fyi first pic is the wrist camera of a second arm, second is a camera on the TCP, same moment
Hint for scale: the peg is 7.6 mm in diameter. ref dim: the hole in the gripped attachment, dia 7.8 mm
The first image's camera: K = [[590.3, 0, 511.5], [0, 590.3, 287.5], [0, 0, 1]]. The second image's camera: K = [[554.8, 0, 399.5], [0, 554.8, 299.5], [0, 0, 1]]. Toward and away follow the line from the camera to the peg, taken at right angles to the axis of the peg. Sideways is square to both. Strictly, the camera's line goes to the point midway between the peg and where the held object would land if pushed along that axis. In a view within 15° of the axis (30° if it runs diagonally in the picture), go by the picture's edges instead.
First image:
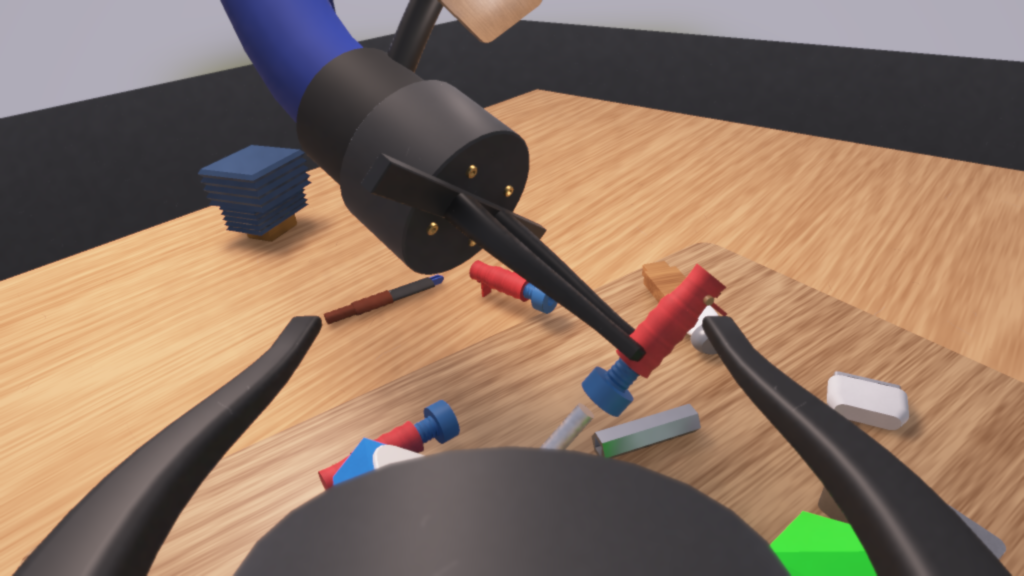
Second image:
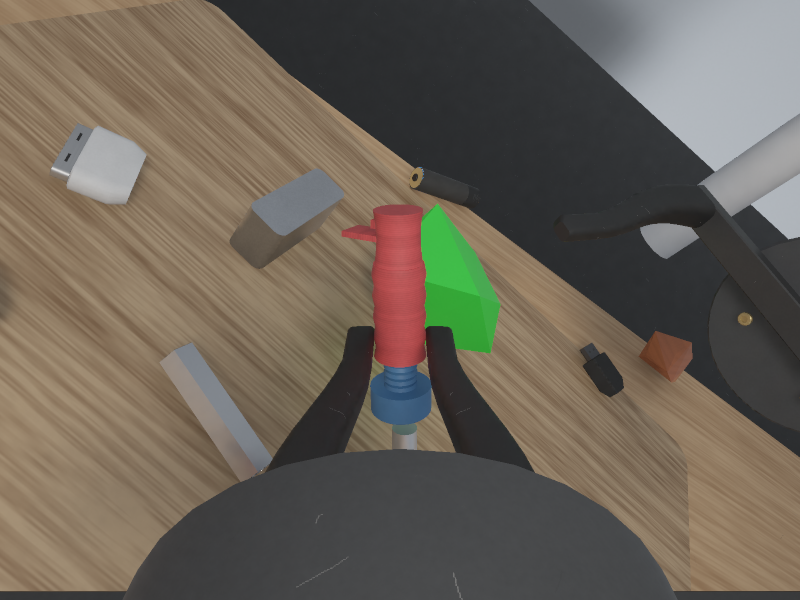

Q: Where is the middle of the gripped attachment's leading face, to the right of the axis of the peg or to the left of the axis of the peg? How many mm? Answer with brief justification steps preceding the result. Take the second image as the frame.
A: Leading end at (401, 408), peg at (404, 427)
Gap along the axis ≈ 6.3 mm
Pushed straight on, it lands at (401, 425)
Its miss has a component of 3.5 px to the left
Scale that way ≈ 3.31 px/mm
Offset = 3.5 / 3.31 = 1.1 mm
Answer: left, 1.1 mm

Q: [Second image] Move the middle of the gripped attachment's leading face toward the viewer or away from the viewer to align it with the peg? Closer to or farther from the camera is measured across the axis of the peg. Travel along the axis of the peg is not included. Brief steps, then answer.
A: The second image: leading end at (401, 408), peg at (404, 427)
The first image: leading end at (599, 399), peg at (586, 410)
Let g be the gap along the axis, d the offset away from the second image's camera, and s the offset to the right in the second image
s ≈ -1.1 mm
In the second image it looks 5.7 mm out along the axis: 0.82 g + 0.57 d = 5.7
In the first image it looks 1.1 mm across the axis (right is positive): 0.99 d - 0.15 s = 1.1
Solving: g = 6.3 mm, d = 0.9 mm
Answer: toward

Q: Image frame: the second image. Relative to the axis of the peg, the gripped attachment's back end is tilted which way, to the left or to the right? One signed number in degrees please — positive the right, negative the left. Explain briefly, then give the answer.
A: Leading end at (401, 408)
50 mm back along its center line: (398, 246)
If it were straight, that would be at (401, 247)
The difference has a component of 2.9 px to the left
At about 3.77 px/mm, that's 2.9 / 3.77 = 0.8 mm
Its back end leans asin(0.8 / 50) = 1° that way, so its leading end points to the right
Answer: -1

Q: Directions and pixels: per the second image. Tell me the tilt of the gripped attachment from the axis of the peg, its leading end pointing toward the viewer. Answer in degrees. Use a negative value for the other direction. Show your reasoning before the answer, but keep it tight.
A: Leading end at (401, 408)
50 mm back along its center line: (398, 246)
If it were straight, that would be at (401, 247)
The difference has a component of 0.1 px away from the viewer
At about 1.08 px/mm, that's 0.1 / 1.08 = 0.1 mm
Its back end leans asin(0.1 / 50) = 0° that way
Answer: 0
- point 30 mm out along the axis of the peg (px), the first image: (639, 350)
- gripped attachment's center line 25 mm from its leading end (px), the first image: (644, 349)
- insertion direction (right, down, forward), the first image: [-0.61, 0.76, 0.22]
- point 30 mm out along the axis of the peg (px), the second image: (405, 338)
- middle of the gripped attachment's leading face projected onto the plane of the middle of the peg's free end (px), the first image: (588, 411)

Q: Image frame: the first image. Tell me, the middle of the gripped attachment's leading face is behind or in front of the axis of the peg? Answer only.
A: behind

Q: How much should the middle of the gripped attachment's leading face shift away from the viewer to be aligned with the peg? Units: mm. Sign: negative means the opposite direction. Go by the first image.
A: -0.9
